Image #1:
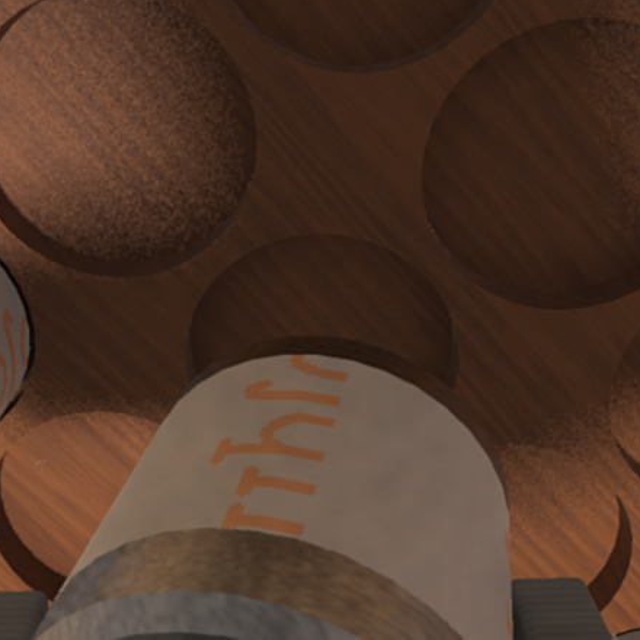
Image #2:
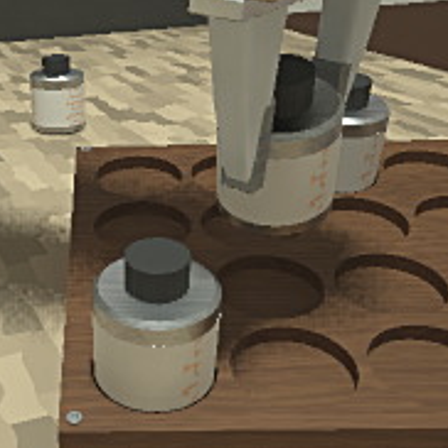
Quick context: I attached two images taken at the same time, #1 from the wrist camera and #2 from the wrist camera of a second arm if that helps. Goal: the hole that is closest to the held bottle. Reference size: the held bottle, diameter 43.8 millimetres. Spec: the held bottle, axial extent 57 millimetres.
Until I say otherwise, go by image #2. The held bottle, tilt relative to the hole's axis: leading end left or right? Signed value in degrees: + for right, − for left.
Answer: +3

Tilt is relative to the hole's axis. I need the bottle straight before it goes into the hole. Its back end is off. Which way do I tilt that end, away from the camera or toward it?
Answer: Away from the camera.

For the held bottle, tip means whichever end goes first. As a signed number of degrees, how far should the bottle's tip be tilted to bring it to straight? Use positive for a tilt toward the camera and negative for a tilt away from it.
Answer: +10°
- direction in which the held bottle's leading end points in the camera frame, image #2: [0.12, 0.68, 0.72]
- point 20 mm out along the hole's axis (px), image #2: (274, 245)
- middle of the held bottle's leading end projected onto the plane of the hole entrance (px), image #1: (324, 345)
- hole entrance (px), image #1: (320, 362)
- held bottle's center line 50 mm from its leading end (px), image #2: (280, 88)
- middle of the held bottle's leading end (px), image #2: (273, 202)

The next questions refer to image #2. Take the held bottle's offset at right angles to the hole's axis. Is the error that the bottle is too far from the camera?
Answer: Yes

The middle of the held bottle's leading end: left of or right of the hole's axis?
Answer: left

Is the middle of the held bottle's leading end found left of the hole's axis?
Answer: yes
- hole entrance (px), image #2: (268, 285)
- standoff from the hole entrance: 38.4 mm
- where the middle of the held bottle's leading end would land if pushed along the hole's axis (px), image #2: (262, 282)
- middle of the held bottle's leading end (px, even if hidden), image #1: (328, 482)

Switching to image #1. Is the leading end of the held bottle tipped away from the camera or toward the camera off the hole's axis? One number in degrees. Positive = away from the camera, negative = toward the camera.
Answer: -1

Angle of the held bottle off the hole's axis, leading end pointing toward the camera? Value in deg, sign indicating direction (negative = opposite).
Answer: +1
